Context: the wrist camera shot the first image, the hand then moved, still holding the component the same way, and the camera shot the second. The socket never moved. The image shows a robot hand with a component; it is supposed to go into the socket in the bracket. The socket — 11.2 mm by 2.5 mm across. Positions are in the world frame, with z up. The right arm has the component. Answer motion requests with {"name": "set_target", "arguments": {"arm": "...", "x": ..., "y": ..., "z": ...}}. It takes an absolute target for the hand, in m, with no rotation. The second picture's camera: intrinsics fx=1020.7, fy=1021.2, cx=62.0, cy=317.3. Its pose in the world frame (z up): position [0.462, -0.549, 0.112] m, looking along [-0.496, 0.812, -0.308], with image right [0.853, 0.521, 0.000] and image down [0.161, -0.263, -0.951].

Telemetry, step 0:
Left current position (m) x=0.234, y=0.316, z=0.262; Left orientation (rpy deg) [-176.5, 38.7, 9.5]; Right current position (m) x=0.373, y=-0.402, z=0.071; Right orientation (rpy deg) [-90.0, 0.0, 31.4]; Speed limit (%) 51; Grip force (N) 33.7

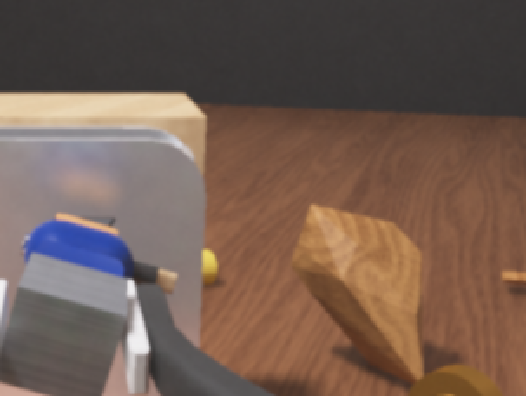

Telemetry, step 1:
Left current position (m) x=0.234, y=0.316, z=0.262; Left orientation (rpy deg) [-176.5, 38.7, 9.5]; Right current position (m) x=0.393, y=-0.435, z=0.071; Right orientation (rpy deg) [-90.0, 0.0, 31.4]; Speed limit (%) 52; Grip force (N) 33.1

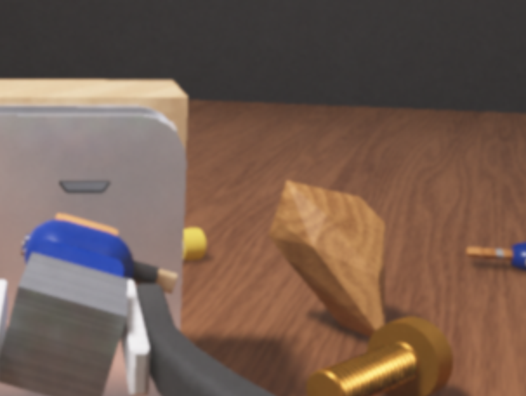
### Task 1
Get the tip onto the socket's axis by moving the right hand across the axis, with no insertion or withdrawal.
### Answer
{"name": "set_target", "arguments": {"arm": "right", "x": 0.393, "y": -0.435, "z": 0.068}}
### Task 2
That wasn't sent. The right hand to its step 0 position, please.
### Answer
{"name": "set_target", "arguments": {"arm": "right", "x": 0.373, "y": -0.402, "z": 0.071}}
